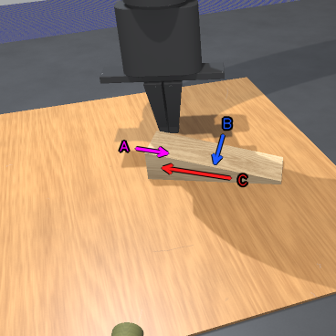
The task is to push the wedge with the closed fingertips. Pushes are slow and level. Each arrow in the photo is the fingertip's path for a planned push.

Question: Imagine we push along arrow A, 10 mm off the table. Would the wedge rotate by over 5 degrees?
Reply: No.
